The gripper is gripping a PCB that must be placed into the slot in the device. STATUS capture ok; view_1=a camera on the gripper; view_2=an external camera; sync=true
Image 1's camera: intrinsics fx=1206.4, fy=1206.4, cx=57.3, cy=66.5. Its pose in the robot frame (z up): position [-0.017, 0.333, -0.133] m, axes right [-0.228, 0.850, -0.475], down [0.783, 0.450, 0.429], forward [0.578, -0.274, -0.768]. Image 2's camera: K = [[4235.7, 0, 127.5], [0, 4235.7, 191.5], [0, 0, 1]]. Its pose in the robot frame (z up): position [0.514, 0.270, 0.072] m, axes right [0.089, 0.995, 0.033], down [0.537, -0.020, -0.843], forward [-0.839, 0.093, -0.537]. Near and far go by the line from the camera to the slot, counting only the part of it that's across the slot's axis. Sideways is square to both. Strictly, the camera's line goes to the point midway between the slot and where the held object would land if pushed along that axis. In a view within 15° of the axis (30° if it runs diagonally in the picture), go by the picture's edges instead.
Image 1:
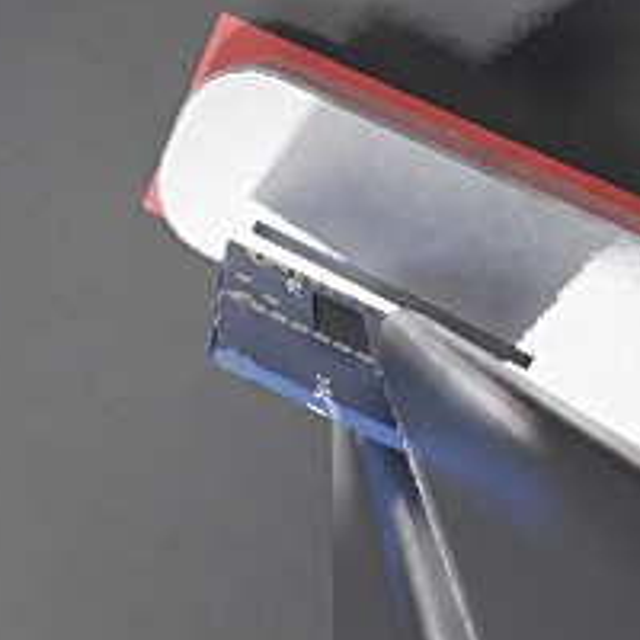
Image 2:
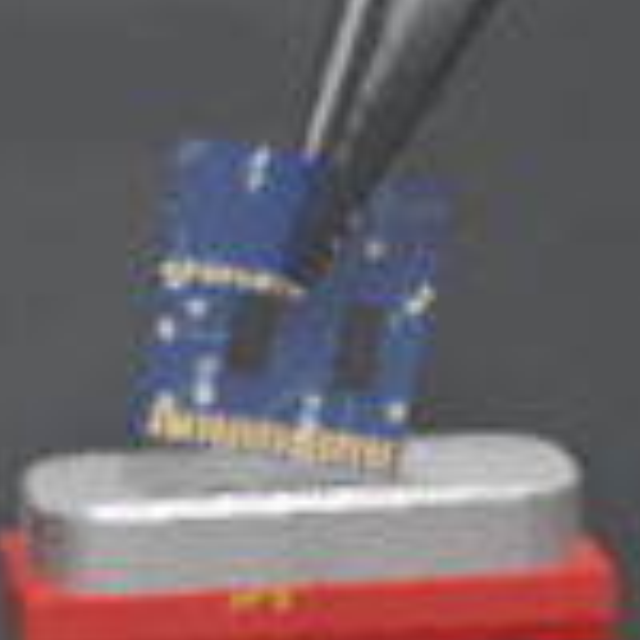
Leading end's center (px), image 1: [362, 307]
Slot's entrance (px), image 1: [387, 292]
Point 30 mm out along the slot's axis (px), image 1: [345, 386]
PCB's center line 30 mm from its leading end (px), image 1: [388, 405]
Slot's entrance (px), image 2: [277, 486]
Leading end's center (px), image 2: [264, 453]
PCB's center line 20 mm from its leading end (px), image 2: [290, 300]
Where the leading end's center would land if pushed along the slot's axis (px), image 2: [264, 490]
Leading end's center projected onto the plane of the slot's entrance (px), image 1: [368, 294]
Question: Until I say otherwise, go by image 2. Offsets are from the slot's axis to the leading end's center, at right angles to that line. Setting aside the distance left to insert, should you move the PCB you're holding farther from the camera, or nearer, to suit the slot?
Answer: Farther
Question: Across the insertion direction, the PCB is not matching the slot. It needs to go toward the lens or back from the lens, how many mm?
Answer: Back from the lens, 1.6 mm.
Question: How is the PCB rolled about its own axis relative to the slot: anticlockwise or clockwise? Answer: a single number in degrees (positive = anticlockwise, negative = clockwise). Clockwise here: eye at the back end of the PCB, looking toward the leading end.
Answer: -2
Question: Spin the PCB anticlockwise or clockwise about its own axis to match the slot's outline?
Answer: Anticlockwise
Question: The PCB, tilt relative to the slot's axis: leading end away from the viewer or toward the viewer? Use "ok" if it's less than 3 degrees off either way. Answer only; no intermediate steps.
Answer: Toward
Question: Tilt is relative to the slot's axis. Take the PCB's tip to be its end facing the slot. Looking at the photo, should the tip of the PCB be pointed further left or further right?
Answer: It should be pointed further right.
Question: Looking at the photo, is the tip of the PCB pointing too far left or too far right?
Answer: It's pointing too far left.
